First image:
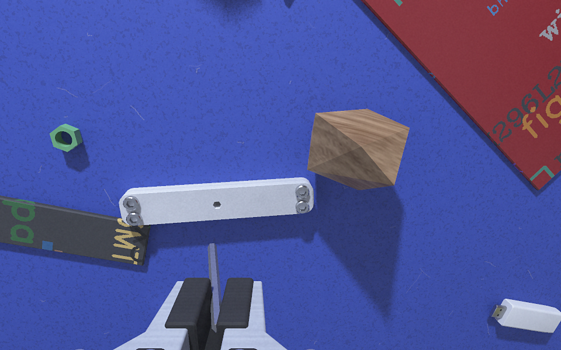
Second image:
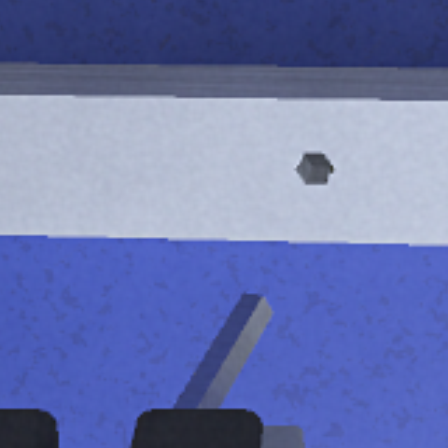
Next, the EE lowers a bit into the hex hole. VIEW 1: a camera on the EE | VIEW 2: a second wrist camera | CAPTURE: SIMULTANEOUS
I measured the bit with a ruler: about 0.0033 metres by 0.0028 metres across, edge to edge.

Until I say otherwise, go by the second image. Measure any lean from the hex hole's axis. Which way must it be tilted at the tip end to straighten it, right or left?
left

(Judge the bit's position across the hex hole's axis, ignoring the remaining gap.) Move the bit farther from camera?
Yes

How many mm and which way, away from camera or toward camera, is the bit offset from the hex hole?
2.8 mm toward the camera.

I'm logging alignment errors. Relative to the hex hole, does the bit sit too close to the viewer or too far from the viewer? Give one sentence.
It sits too close to the viewer.

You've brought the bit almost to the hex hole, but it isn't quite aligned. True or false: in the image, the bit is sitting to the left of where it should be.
True

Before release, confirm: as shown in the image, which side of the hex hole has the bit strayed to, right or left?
Left
